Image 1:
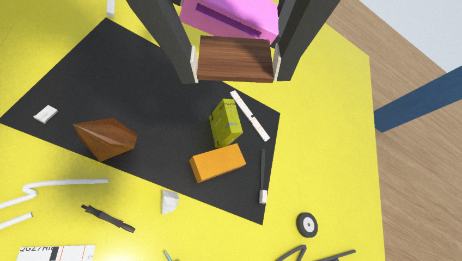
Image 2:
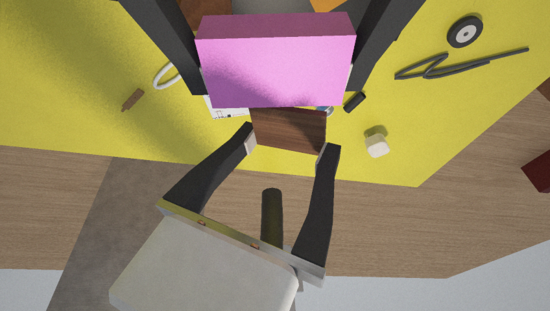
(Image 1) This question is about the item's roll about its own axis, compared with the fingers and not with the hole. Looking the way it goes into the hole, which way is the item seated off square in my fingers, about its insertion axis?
Clockwise

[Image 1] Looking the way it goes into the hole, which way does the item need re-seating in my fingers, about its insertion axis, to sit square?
Counterclockwise

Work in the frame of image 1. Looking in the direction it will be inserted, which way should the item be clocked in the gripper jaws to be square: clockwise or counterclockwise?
Counterclockwise

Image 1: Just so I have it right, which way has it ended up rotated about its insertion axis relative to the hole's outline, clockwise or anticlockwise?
Anticlockwise

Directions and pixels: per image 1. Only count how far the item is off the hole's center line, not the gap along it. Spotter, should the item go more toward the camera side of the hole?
Yes

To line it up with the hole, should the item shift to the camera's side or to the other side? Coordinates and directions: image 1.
the camera's side

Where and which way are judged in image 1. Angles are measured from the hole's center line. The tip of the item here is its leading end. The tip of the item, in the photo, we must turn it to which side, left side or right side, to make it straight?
right

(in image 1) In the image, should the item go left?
Yes
